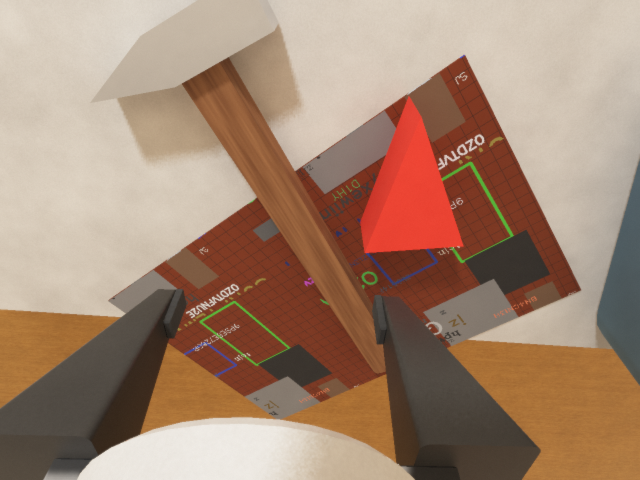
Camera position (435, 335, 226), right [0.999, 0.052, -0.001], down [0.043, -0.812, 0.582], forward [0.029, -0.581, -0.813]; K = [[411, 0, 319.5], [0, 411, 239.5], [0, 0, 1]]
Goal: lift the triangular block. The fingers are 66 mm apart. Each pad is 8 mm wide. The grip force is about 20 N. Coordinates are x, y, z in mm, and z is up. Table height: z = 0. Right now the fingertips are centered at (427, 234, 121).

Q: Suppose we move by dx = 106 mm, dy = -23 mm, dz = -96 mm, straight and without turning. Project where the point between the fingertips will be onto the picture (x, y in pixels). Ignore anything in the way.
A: (474, 220)

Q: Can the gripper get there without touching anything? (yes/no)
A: no

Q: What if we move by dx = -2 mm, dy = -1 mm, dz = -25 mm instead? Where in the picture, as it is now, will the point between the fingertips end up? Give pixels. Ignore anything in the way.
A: (279, 258)

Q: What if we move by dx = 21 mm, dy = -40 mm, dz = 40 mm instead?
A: (334, 474)

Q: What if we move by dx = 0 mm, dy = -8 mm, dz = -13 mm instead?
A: (283, 289)

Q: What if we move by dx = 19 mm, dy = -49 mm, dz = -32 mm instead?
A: (323, 328)
